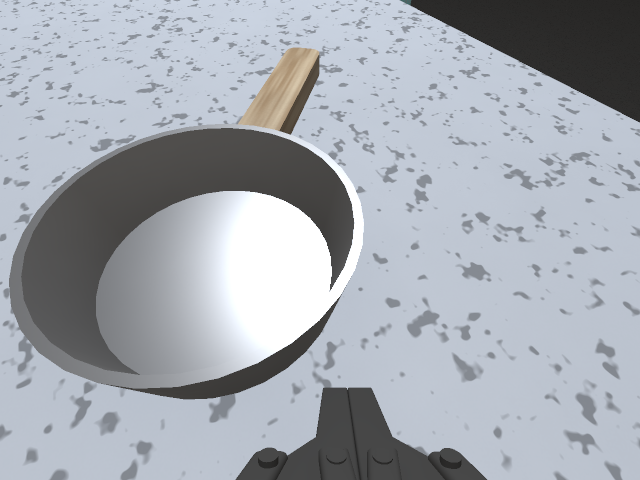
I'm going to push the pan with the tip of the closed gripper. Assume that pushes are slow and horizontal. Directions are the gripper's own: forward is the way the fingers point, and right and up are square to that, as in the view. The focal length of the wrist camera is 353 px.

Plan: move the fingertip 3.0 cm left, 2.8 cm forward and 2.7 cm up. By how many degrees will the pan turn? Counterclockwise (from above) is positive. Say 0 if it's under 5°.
0
